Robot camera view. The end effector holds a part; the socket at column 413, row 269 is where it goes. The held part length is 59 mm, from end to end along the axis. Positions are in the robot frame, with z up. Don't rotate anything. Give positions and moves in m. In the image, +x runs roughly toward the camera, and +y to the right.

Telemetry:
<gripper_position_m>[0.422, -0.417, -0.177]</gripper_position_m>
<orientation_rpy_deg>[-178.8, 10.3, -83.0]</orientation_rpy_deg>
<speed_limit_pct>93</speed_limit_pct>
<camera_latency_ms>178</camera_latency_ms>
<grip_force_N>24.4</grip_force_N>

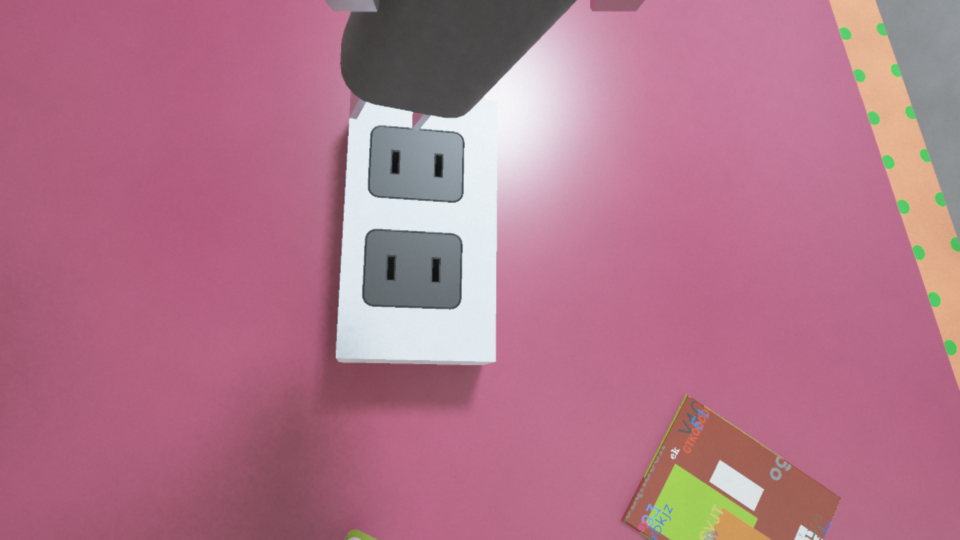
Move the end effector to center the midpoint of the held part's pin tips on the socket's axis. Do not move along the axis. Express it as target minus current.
[0.020, 0.012, 0.000]
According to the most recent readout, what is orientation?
[-178.8, 10.3, -83.0]
